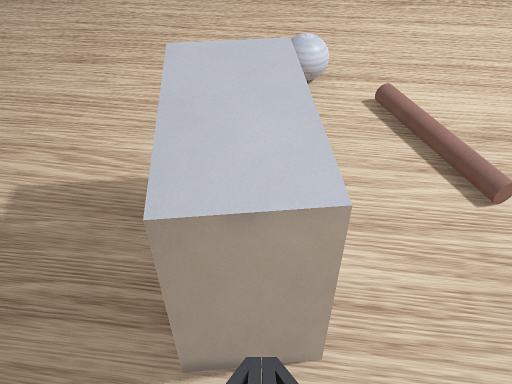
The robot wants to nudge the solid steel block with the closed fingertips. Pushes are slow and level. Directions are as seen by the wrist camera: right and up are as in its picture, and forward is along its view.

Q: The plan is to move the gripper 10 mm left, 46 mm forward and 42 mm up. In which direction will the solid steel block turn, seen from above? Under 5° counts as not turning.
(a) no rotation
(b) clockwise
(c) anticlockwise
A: a
